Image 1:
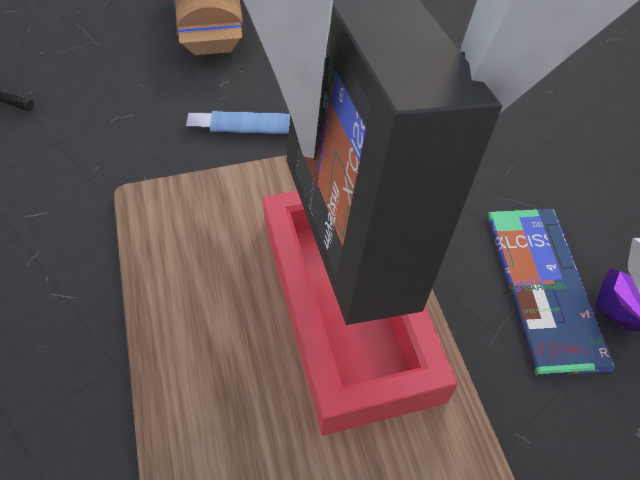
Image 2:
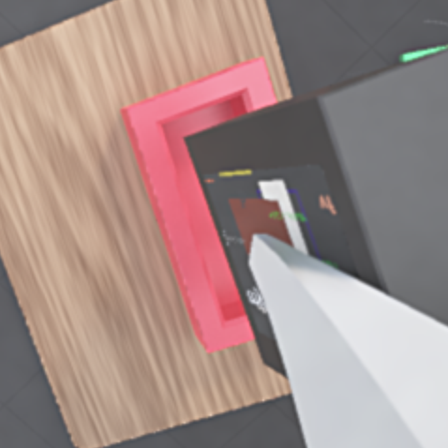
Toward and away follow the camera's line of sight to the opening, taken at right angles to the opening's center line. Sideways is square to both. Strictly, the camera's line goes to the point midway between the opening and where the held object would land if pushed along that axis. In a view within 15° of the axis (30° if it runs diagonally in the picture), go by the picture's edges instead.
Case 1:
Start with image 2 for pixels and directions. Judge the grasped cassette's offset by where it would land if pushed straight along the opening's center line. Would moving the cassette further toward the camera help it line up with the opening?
No
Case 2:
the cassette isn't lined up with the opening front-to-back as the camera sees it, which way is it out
forward, toward the camera
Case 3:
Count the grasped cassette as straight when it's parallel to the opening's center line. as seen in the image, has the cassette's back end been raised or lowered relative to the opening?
it's been raised.
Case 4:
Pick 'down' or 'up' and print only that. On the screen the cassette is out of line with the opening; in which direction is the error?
down
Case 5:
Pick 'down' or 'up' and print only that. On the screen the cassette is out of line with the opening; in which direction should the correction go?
up
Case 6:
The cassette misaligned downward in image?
Yes
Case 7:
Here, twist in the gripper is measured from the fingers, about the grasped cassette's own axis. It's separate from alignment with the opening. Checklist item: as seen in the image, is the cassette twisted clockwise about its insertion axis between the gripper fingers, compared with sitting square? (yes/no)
No
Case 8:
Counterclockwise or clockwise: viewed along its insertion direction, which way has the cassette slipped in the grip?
It has slipped counterclockwise in the grip.
